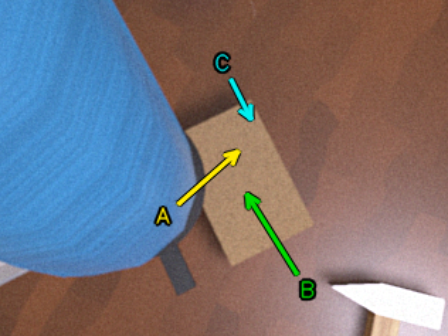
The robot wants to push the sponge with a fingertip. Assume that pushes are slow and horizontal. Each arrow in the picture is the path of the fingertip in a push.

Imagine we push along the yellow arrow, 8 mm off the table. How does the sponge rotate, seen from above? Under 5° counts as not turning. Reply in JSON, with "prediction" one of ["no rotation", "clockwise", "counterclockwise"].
{"prediction": "clockwise"}
